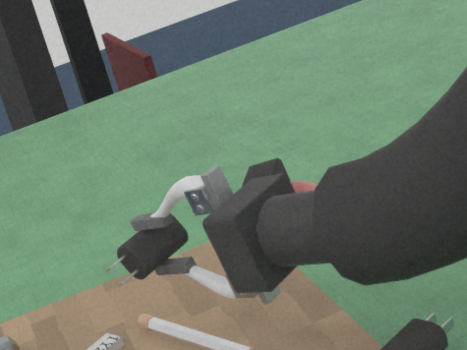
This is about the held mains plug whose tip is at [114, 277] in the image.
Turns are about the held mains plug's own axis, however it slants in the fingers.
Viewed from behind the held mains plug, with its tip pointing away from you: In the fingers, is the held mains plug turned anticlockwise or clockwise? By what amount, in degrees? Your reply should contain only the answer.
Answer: 24° clockwise
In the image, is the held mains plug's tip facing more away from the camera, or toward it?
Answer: toward
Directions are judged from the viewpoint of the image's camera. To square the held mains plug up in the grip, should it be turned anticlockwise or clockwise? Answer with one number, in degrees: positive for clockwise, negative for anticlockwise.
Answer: 24
